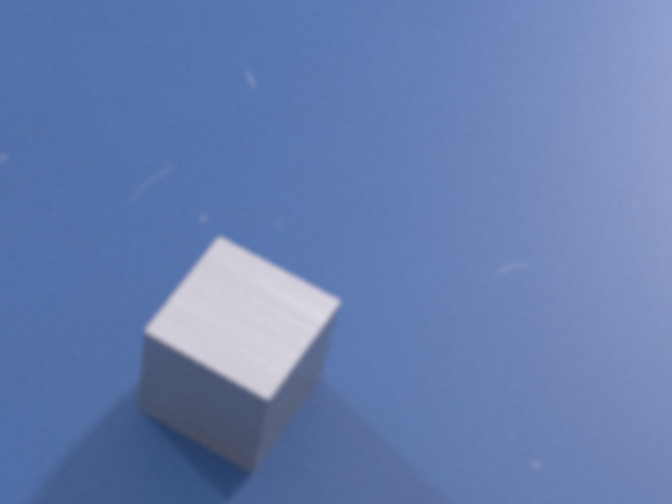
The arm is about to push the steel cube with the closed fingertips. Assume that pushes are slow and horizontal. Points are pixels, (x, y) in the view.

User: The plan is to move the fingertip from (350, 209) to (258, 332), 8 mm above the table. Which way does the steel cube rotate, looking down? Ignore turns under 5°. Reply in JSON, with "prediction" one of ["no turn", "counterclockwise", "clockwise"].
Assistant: {"prediction": "no turn"}

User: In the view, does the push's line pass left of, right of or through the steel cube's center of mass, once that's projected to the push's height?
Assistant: Through it

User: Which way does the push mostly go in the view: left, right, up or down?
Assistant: down
